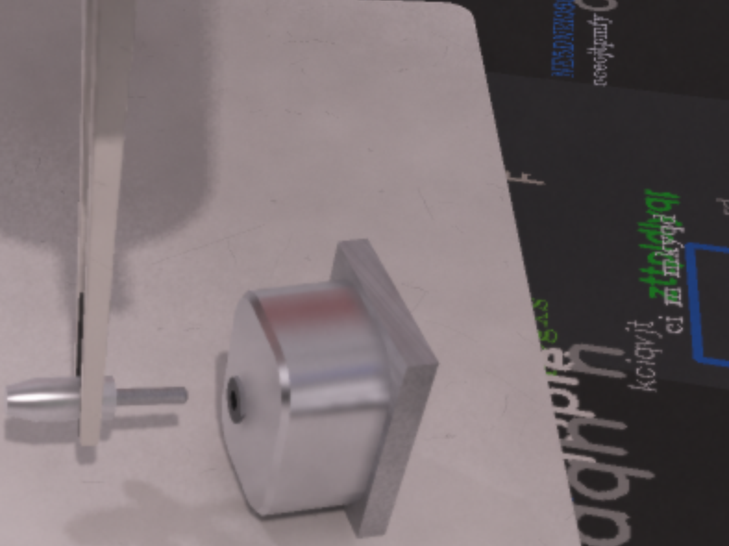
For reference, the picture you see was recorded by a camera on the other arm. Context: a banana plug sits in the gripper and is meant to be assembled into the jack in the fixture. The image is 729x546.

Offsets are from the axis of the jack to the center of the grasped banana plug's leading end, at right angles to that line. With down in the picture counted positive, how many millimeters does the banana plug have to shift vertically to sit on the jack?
2.5 mm
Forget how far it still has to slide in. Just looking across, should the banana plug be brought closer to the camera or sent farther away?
closer
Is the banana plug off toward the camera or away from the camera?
away from the camera
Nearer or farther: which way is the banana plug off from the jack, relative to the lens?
Farther
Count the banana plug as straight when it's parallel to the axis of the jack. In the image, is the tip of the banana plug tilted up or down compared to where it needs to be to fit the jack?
down
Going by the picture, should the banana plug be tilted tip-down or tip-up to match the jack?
tip-up
